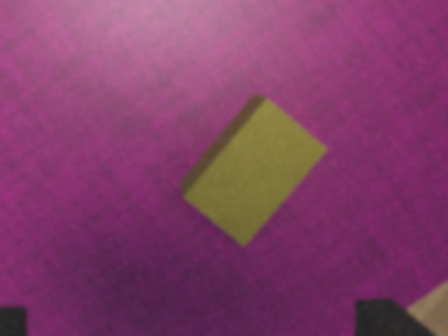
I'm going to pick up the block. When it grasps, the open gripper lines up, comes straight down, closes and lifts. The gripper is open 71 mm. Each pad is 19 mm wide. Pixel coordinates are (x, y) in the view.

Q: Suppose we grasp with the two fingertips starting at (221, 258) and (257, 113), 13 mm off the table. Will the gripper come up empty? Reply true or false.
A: true
